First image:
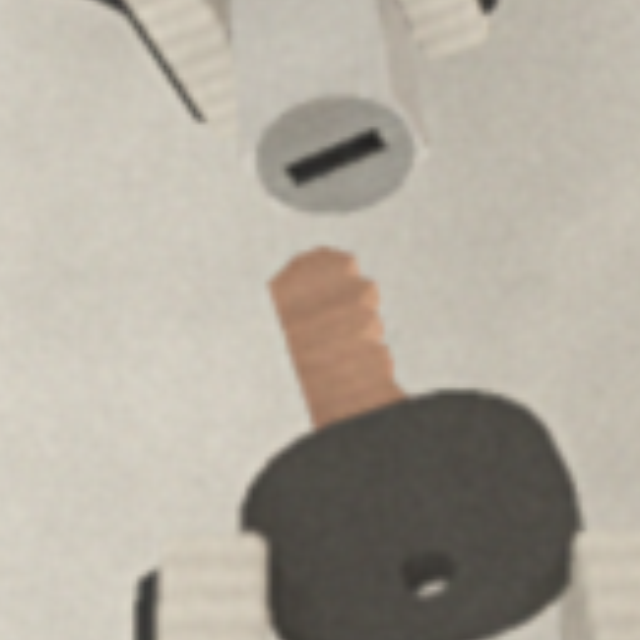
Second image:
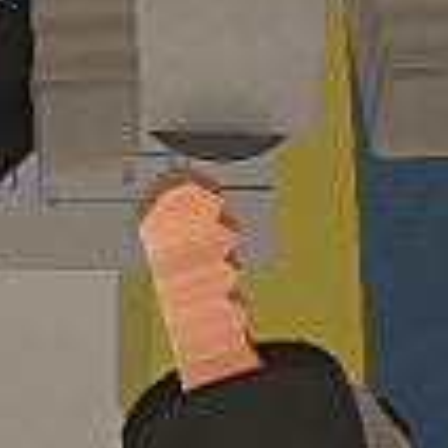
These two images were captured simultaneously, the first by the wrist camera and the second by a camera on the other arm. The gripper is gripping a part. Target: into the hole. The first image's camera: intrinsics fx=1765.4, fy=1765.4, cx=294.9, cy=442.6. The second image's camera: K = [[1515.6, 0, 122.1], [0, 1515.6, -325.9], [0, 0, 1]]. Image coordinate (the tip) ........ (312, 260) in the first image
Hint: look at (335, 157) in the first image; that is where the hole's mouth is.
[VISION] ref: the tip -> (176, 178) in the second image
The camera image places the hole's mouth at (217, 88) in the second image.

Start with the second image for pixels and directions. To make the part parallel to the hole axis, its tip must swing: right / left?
Right
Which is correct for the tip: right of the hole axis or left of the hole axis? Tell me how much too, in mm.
3 mm left
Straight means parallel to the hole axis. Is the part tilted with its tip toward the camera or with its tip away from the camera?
It's tilted 9° with its tip away from the camera.
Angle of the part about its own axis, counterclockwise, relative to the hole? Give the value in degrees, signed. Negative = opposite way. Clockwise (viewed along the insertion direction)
-14
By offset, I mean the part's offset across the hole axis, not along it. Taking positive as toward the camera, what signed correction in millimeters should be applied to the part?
-1 mm
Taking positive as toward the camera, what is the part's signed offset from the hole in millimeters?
+1 mm
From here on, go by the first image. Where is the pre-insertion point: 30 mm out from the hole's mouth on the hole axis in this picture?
(366, 410)
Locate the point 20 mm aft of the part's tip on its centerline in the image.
(359, 390)
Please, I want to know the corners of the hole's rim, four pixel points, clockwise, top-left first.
(281, 166), (374, 126), (389, 147), (296, 187)
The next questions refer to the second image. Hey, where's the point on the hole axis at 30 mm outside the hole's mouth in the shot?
(203, 287)
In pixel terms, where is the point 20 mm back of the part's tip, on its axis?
(215, 332)
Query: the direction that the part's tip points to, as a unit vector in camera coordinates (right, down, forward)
[-0.20, -0.88, -0.43]
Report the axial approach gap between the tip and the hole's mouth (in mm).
12
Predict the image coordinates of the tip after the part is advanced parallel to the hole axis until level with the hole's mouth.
(180, 92)
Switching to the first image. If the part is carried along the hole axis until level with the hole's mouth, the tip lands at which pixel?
(302, 166)
